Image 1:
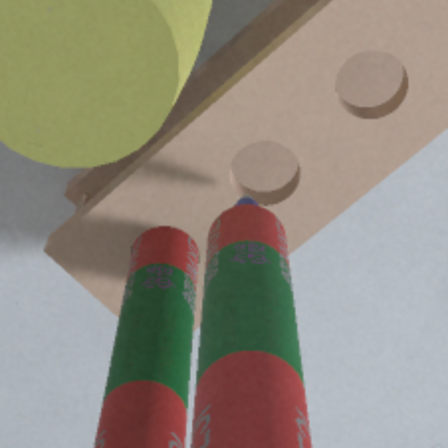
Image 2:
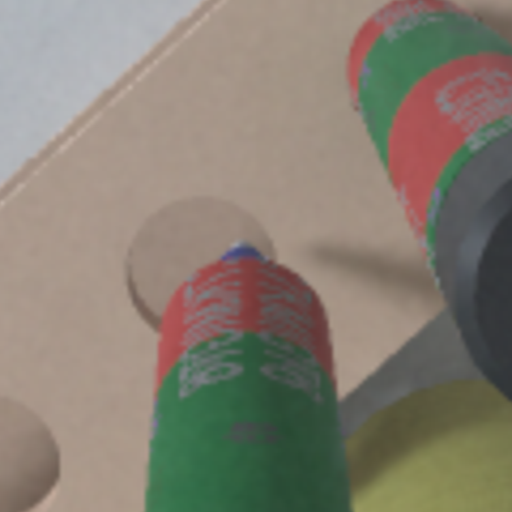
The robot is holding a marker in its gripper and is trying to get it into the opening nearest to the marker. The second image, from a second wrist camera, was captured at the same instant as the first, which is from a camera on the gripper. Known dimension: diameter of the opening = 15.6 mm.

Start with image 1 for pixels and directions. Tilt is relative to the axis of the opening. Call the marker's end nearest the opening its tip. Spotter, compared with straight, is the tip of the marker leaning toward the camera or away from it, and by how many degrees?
Away from the camera, 7°
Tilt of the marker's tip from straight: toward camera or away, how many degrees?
Away, 7°
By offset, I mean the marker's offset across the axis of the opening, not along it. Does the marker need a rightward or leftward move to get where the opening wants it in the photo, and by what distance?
Rightward, 4.3 mm
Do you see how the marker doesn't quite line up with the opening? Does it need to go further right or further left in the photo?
It needs to go further right.
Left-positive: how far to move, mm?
-4.3 mm
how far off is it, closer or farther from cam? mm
farther, 3.3 mm
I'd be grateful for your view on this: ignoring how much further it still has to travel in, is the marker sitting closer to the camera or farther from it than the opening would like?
farther
